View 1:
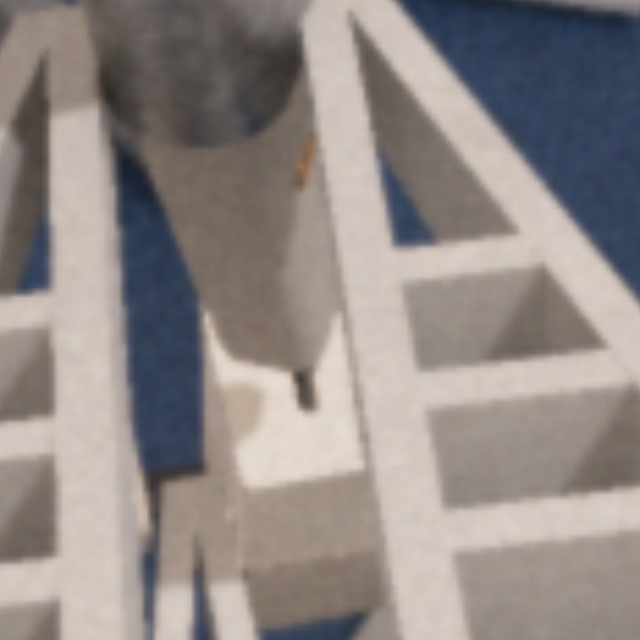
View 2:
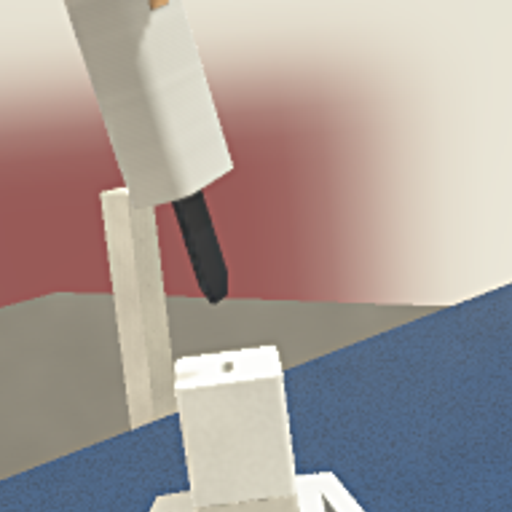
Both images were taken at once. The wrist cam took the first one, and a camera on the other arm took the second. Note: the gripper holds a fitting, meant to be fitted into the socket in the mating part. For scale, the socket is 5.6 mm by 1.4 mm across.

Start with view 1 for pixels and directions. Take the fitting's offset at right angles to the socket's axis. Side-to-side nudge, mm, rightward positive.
-0.9 mm
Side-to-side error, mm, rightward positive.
0.9 mm
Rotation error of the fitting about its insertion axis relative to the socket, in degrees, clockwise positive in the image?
+28
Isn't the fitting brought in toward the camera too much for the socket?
Yes
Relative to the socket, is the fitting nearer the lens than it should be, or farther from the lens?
Nearer
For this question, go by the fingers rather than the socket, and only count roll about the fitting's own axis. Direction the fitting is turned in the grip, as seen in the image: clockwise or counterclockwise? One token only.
clockwise
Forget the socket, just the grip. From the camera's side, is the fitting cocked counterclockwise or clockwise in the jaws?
clockwise
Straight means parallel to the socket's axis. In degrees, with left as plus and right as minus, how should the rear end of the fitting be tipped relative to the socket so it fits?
-9°
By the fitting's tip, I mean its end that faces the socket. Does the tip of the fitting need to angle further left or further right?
Further left
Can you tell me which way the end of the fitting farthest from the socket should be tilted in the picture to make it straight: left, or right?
Right
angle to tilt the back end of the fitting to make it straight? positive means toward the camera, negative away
-5°
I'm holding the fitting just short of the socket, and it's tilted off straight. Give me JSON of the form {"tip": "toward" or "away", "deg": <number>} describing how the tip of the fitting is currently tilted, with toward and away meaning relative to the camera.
{"tip": "away", "deg": 5}
